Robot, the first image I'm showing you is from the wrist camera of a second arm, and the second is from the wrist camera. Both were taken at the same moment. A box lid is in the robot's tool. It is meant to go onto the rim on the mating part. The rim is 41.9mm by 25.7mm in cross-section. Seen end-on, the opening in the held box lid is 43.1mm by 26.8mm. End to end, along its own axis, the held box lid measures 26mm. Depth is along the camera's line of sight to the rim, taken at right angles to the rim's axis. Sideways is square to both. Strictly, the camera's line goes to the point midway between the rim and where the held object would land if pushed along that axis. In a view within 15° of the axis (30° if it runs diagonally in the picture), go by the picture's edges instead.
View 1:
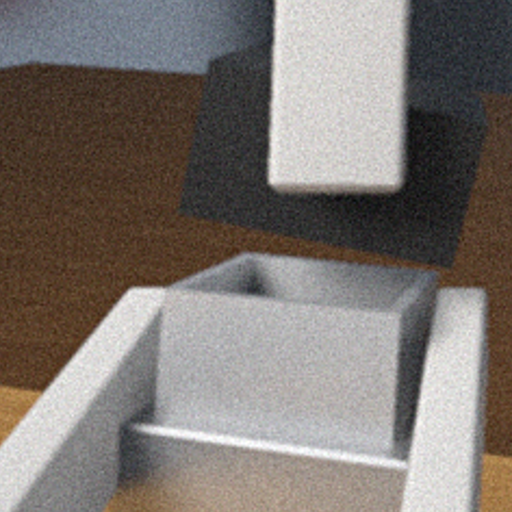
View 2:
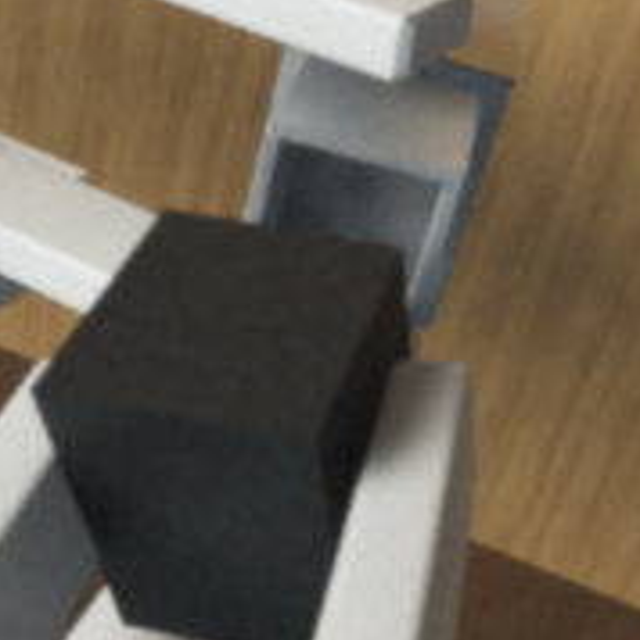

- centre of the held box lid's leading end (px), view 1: (333, 212)
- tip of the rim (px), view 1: (313, 279)
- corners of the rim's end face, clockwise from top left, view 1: (164, 288), (246, 253), (439, 272), (399, 314)
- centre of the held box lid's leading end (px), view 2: (304, 352)
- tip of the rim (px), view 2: (334, 270)
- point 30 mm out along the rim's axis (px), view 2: (272, 437)
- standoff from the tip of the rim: 12.8 mm
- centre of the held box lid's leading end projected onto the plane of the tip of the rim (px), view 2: (327, 288)
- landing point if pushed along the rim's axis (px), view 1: (329, 281)
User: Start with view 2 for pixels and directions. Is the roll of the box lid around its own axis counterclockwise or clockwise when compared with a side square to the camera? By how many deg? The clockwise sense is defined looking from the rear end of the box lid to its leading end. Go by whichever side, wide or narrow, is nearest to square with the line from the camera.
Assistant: 22.6° counterclockwise
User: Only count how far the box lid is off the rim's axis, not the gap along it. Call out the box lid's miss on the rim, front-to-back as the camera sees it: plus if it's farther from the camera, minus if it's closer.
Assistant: +3.3 mm
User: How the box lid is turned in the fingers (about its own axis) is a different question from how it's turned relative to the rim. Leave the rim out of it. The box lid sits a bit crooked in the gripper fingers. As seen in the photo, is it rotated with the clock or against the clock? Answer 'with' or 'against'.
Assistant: with
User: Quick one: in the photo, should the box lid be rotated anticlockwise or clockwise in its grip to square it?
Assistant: It should be rotated anticlockwise in its grip.
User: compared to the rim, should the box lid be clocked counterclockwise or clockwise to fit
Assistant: clockwise
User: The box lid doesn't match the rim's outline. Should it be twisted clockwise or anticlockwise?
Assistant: clockwise
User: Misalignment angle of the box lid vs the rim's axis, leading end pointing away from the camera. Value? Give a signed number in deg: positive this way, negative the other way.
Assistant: -12.6
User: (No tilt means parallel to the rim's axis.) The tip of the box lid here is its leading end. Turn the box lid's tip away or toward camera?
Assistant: away
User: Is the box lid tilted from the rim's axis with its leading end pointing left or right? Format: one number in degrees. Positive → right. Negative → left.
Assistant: 5.7
